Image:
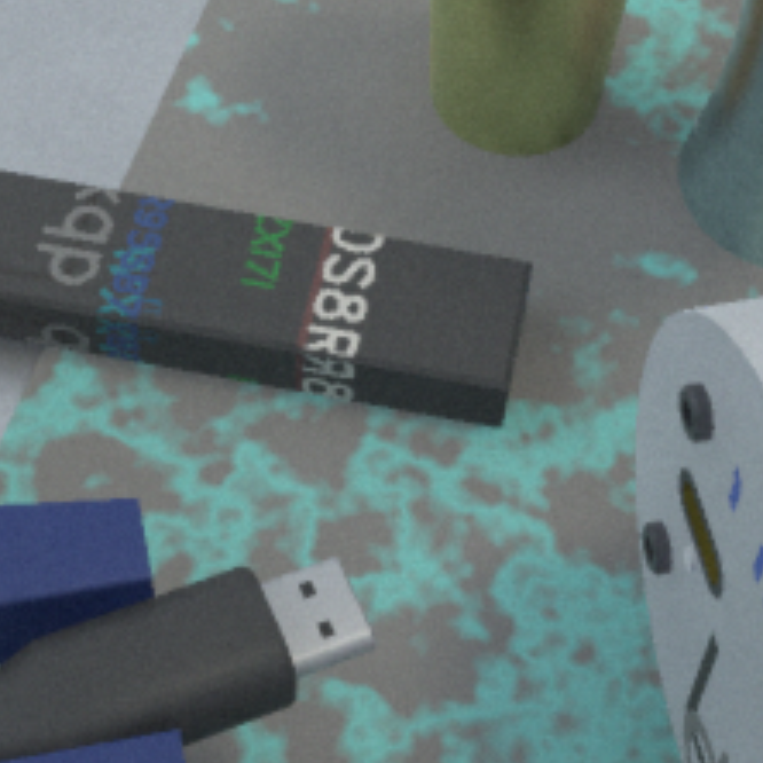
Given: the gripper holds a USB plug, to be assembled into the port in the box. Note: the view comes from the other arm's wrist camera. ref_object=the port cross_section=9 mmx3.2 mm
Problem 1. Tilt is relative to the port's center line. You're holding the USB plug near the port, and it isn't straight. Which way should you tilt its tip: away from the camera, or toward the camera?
toward
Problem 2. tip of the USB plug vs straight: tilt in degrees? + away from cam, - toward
+5.6°
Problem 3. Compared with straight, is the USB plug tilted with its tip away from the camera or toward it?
It's tilted with its tip away from the camera.
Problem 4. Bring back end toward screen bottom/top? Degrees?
Toward screen top, 10.0°
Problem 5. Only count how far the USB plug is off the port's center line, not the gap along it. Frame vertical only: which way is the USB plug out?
Toward the bottom
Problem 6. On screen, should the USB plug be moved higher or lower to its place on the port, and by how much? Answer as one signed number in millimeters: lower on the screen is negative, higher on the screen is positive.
+0.7 mm
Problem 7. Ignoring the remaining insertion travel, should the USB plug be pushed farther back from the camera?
No.
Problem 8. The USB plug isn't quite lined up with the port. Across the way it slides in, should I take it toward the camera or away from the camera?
toward
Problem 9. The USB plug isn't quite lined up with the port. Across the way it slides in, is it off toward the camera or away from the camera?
away
